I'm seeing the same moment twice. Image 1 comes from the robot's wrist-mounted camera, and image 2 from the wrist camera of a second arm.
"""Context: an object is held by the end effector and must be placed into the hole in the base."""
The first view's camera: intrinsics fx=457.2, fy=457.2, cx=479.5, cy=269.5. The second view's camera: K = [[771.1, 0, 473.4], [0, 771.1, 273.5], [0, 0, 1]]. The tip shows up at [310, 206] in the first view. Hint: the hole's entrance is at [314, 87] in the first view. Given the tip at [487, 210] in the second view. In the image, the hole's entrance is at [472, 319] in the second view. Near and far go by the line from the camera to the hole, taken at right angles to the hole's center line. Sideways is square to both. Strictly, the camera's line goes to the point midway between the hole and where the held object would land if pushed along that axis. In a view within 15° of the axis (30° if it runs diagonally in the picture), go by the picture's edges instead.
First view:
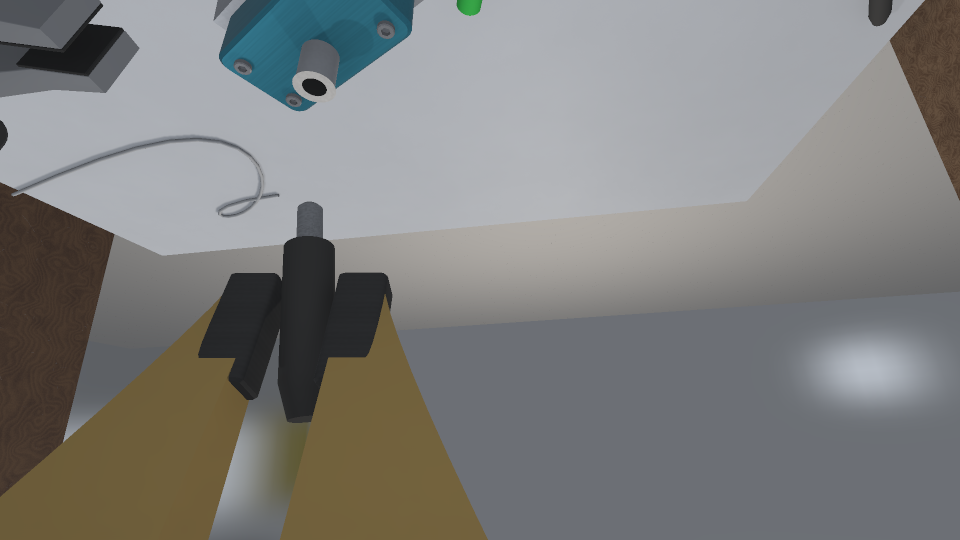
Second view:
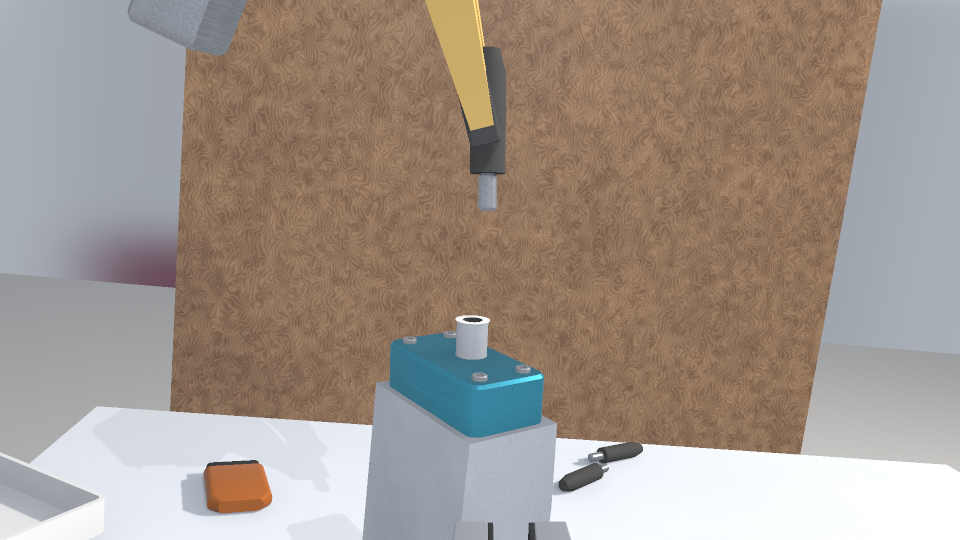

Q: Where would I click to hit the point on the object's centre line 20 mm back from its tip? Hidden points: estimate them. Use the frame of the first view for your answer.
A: [308, 285]
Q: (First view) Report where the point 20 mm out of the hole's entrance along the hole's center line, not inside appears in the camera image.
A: [302, 152]
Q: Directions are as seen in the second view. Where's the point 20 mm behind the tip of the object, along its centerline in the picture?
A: [487, 142]
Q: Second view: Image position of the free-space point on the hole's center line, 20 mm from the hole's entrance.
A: [475, 254]
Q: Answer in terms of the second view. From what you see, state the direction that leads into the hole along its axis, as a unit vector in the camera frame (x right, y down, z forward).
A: [-0.04, 0.98, 0.20]
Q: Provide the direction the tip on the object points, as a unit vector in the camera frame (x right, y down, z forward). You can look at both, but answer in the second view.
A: [-0.01, 1.00, 0.05]
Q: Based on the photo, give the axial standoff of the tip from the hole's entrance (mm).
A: 32.8
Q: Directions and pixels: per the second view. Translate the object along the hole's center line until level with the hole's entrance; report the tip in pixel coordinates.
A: [482, 317]
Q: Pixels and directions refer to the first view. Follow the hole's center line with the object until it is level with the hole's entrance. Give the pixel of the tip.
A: [329, 95]
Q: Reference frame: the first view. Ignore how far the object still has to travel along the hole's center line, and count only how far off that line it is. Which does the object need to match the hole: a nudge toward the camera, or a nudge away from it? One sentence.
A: It needs a nudge toward the camera.
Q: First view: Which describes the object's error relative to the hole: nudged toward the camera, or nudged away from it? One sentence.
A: It's nudged away from the camera.
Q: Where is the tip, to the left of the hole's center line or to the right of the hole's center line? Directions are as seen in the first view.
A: Right
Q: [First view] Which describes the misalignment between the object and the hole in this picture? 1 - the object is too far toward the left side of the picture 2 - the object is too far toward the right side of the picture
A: 2
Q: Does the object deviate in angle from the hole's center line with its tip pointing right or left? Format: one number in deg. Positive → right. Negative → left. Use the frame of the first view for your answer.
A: -7
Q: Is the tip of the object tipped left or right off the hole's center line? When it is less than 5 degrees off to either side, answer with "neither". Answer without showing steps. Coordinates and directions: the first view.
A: Left
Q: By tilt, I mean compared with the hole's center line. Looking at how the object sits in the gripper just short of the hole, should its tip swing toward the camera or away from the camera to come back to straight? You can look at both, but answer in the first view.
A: Its tip should swing 6° toward the camera.
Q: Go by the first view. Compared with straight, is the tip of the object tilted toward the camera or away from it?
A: The tip is tilted 6° away from the camera.
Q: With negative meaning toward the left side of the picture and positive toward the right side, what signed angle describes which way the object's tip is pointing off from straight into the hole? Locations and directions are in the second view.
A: +2°
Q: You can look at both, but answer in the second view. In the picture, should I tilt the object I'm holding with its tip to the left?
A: Yes
